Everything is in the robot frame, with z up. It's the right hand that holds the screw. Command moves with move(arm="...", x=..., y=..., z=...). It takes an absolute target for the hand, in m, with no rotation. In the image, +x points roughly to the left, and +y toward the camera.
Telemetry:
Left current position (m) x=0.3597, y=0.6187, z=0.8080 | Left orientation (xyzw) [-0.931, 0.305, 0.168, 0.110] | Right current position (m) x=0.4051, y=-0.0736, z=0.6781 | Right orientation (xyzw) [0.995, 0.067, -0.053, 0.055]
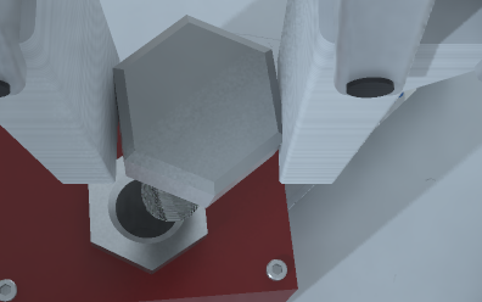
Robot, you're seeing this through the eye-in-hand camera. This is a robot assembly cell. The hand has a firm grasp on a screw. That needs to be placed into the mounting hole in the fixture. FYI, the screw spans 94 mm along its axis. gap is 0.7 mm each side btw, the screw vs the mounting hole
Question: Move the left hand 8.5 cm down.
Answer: move(arm="left", x=0.3597, y=0.6187, z=0.7230)
